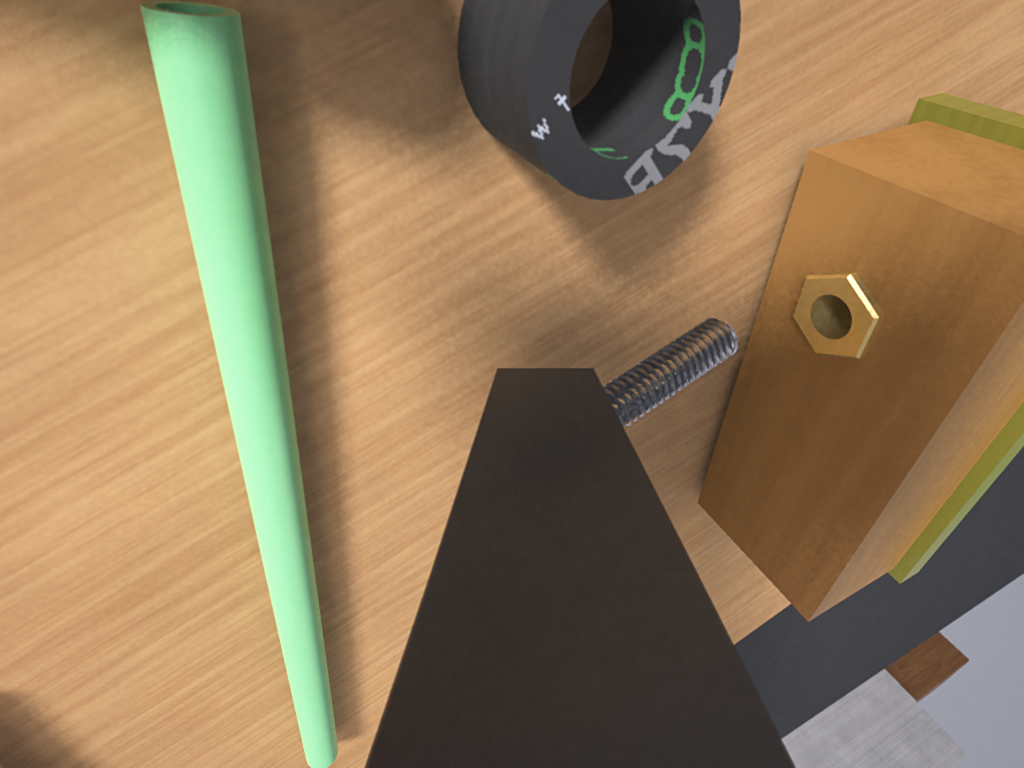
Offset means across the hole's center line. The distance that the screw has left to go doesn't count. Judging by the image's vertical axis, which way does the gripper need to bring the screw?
Down

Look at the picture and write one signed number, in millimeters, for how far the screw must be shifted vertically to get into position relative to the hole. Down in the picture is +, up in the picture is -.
+3.1 mm

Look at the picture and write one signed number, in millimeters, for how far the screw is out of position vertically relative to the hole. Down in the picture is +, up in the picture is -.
-3.1 mm

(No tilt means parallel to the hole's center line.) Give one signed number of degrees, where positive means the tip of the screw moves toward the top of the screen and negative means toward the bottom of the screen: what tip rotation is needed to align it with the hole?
-11

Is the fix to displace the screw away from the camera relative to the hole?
Yes
